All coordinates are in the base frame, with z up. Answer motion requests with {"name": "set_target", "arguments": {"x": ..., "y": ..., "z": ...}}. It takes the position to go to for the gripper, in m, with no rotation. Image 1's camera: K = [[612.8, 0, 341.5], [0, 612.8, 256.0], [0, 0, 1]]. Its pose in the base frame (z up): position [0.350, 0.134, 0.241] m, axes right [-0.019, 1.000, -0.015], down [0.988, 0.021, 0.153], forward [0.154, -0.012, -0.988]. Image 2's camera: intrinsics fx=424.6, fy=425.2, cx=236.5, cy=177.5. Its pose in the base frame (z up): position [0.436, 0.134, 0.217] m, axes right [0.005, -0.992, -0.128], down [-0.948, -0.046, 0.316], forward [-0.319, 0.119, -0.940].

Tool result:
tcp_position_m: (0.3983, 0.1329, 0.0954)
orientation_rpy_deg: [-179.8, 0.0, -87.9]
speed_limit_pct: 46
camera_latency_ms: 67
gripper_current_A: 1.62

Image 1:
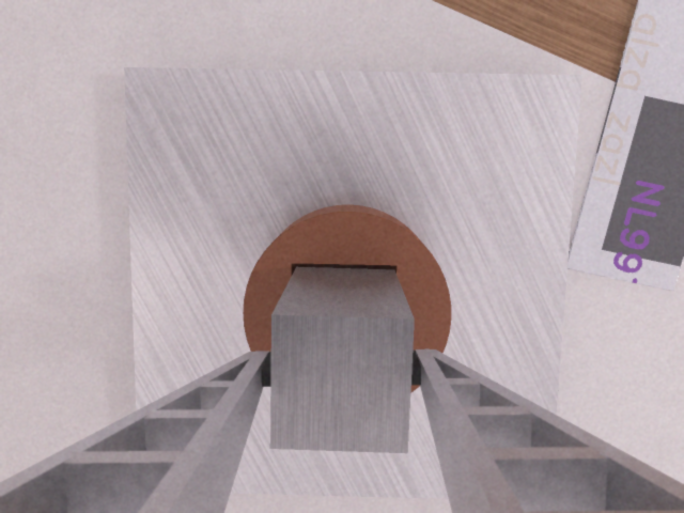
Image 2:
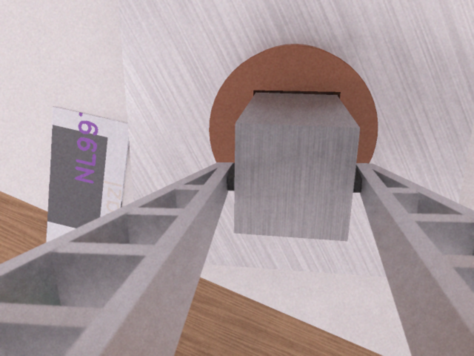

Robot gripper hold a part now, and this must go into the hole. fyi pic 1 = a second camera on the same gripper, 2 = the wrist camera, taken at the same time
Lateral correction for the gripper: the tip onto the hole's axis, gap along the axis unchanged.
{"name": "set_target", "arguments": {"x": 0.3982, "y": 0.1326, "z": 0.0954}}
